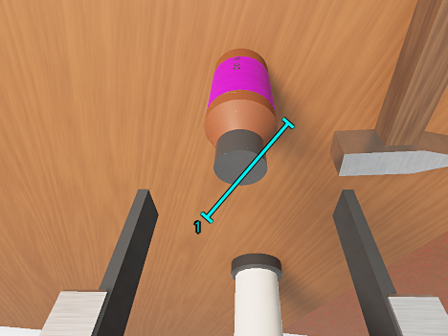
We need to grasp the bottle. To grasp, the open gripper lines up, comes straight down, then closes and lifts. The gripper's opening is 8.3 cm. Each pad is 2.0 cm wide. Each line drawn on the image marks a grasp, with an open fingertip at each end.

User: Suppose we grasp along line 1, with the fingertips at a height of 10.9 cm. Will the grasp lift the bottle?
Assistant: No.
